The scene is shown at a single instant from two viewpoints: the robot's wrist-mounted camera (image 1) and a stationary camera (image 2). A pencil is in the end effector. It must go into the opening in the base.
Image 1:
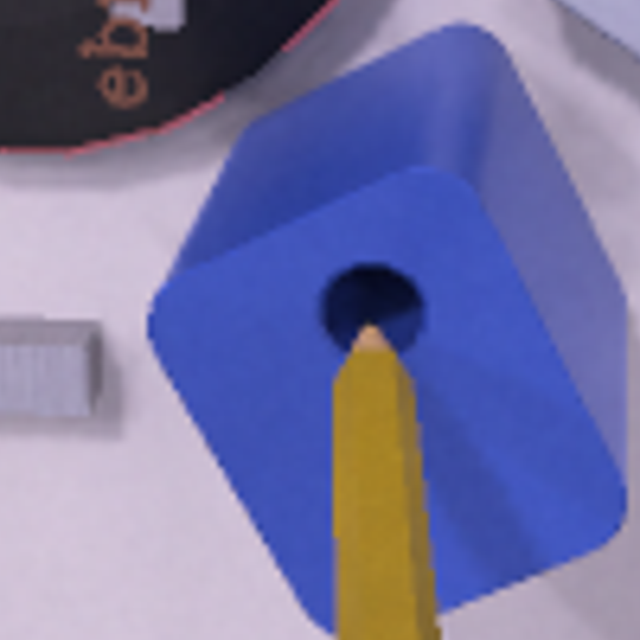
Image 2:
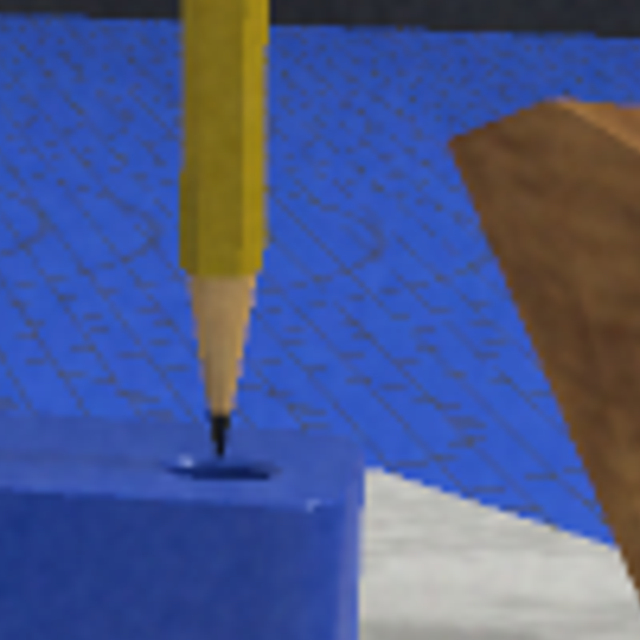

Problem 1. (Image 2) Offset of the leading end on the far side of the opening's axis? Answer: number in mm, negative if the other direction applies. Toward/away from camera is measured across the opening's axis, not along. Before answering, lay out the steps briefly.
Image 2: leading end at (219, 455), opening at (220, 468)
Image 1: leading end at (369, 322), opening at (372, 315)
Let g be the gap along the axis, d the offset away from image 2's camera, and s the offset to the right in image 2
s ≈ -0.1 mm
In image 2 it looks 1.2 mm out along the axis: 0.98 g + 0.19 d = 1.2
In image 1 it looks -0.1 mm across the axis (right is positive): -0.68 d - 0.73 s = -0.1
Solving: g = 1.2 mm, d = 0.3 mm
So: 0.3
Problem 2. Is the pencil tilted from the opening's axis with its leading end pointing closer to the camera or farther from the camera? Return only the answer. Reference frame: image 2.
Farther
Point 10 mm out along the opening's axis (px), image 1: (362, 351)
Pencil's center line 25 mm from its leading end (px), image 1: (374, 407)
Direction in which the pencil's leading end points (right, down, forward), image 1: [0.00, -0.42, 0.91]
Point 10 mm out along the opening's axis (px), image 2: (224, 364)
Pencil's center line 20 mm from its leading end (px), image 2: (222, 250)
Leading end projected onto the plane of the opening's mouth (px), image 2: (218, 467)
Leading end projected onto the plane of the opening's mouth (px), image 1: (370, 318)
